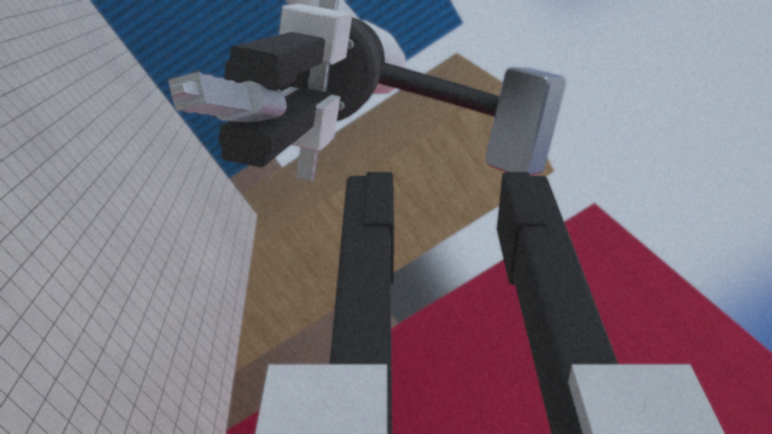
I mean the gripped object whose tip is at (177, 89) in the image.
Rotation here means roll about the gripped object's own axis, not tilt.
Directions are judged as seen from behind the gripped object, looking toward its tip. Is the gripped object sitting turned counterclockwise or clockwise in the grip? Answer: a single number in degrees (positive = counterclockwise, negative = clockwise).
-25
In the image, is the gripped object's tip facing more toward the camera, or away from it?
Toward
